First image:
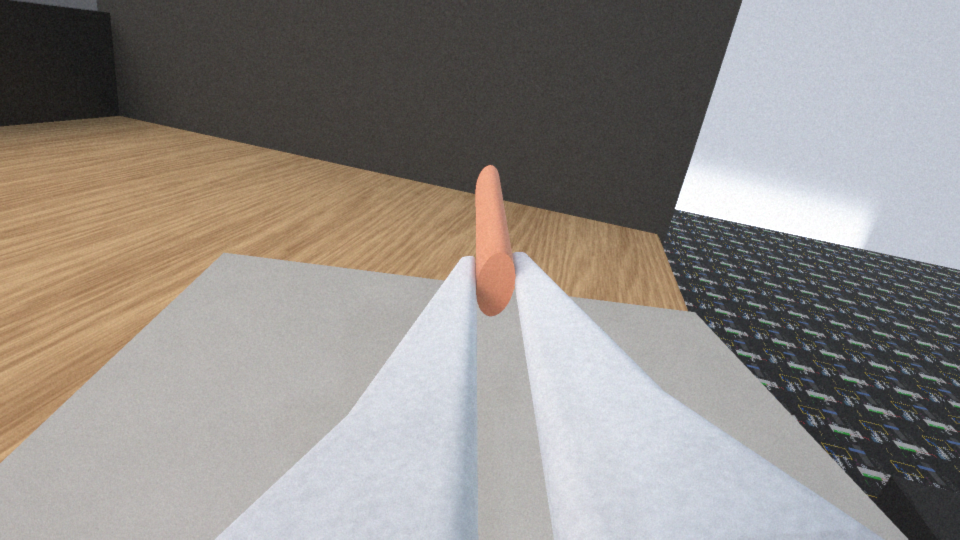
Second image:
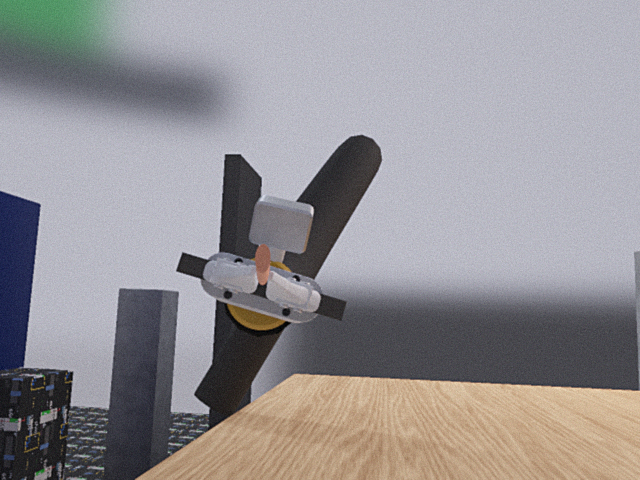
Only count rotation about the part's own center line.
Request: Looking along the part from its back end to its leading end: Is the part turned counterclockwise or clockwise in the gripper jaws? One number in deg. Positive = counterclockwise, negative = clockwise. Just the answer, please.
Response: -14
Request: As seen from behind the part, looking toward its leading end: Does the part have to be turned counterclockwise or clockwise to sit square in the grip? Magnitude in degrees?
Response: Counterclockwise, 14°
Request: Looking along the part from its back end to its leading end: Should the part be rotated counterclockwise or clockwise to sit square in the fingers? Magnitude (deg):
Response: Counterclockwise, 14°
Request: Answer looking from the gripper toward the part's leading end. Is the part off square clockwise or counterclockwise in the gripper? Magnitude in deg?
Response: Clockwise, 14°
